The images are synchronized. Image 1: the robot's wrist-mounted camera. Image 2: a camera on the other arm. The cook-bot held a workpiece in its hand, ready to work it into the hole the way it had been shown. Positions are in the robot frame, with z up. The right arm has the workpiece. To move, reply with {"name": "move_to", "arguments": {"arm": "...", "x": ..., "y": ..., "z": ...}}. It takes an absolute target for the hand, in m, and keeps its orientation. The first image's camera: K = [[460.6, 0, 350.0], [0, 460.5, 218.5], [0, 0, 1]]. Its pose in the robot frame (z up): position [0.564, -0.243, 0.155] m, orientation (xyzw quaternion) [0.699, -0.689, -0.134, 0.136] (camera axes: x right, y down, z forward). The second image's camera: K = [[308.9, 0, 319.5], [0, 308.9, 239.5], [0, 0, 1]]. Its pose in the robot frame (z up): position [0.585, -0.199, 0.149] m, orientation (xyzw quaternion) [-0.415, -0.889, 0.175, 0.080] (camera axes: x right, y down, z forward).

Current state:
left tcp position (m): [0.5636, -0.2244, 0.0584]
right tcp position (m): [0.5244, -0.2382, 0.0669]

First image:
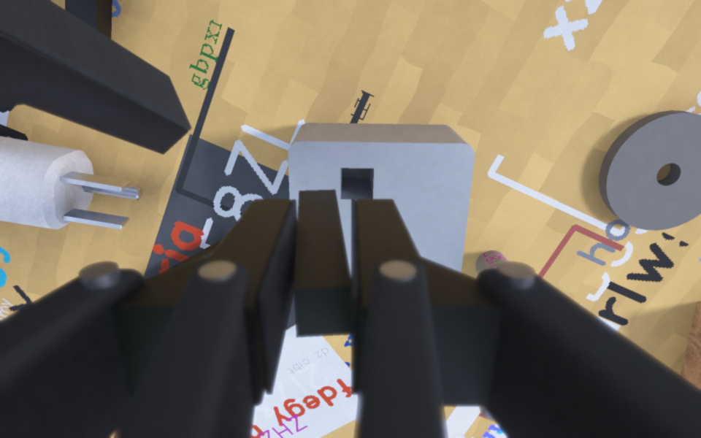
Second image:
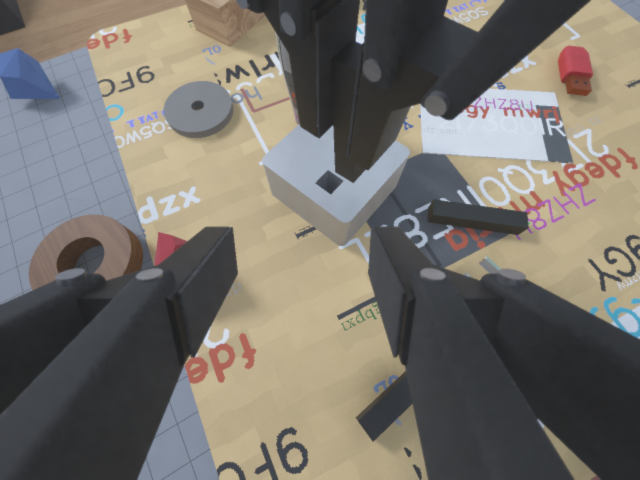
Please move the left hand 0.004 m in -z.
{"name": "move_to", "arguments": {"arm": "left", "x": 0.5636, "y": -0.2244, "z": 0.0544}}
